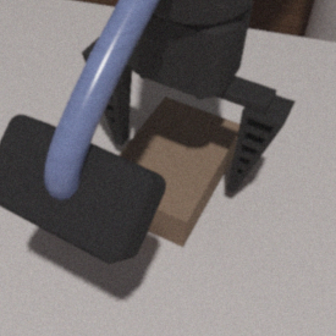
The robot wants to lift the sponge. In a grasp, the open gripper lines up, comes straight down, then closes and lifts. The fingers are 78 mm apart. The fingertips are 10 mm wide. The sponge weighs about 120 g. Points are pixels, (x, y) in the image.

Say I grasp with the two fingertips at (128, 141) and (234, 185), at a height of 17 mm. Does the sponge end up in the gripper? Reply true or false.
true
